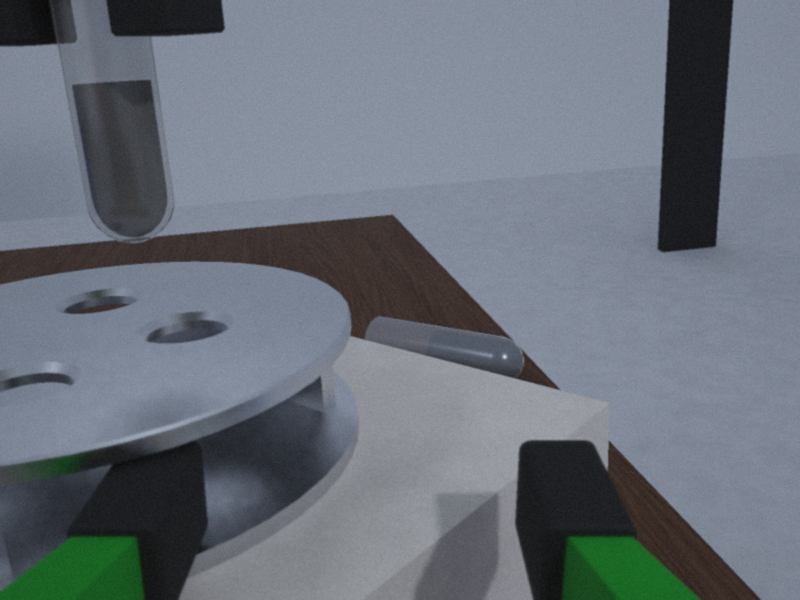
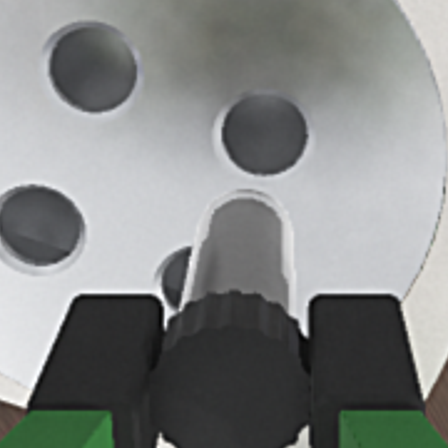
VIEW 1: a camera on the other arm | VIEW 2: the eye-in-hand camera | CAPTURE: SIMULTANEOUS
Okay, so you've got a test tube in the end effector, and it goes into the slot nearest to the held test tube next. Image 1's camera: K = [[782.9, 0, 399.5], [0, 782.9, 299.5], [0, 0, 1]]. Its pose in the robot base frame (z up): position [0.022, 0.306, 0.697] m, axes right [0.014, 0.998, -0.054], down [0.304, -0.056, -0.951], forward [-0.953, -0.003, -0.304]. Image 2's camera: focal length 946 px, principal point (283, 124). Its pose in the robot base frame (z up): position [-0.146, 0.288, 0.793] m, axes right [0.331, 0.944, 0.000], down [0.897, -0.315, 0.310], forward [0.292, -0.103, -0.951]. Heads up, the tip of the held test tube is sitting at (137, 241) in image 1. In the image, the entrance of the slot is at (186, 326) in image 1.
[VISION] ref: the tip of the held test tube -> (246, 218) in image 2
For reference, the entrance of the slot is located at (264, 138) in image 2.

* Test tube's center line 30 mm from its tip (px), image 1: (104, 38)
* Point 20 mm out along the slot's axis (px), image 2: (261, 186)
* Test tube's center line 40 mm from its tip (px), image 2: (231, 381)
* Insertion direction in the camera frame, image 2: [0.00, -0.31, 0.95]
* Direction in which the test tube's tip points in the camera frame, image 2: [0.00, -0.31, 0.95]
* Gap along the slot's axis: 0.0163 m
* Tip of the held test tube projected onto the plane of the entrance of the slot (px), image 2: (250, 176)
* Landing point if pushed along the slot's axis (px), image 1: (153, 338)
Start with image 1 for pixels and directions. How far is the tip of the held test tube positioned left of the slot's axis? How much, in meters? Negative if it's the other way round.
0.0055
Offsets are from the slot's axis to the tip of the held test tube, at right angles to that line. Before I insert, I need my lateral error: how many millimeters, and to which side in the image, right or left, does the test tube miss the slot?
5.5 mm, left
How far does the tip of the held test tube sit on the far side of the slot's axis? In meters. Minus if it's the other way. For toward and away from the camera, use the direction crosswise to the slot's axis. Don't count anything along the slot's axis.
-0.0037
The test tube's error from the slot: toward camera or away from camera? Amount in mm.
Toward camera, 3.7 mm.
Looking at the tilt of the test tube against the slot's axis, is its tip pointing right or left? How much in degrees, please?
0°
